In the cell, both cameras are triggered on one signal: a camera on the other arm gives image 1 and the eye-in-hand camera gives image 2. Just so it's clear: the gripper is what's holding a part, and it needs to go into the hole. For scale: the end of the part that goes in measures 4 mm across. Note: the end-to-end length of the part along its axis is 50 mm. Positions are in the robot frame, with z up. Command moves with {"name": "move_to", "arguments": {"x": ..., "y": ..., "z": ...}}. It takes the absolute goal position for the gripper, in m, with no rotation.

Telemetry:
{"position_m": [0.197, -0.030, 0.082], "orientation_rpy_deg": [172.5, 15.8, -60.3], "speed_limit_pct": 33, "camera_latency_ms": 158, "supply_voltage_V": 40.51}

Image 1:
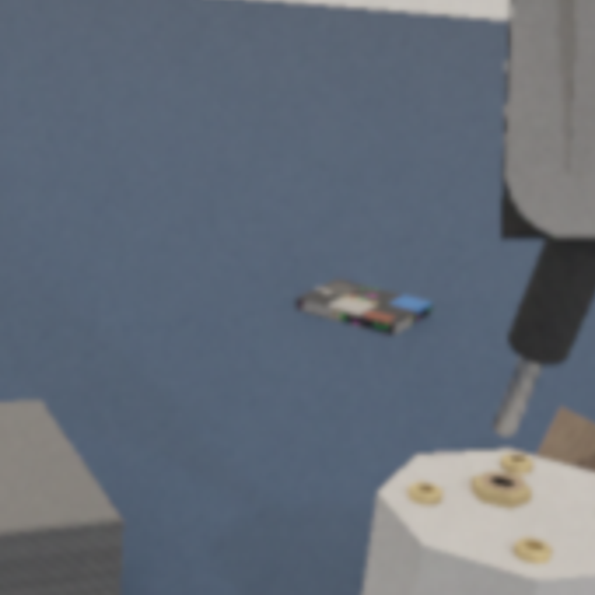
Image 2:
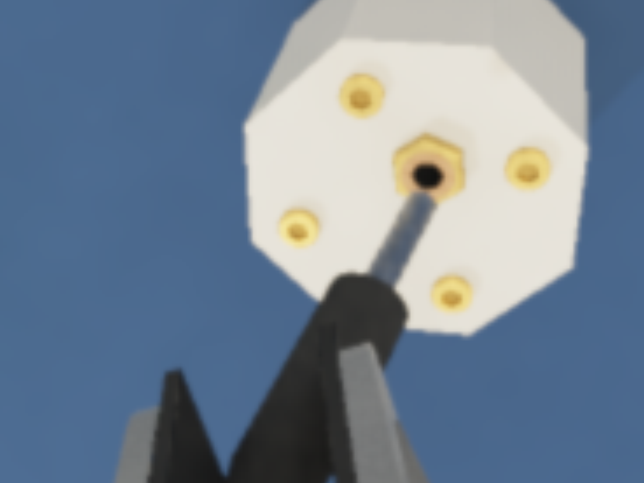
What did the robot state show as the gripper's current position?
[0.197, -0.030, 0.082]
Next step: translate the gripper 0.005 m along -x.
{"name": "move_to", "arguments": {"x": 0.192, "y": -0.030, "z": 0.082}}
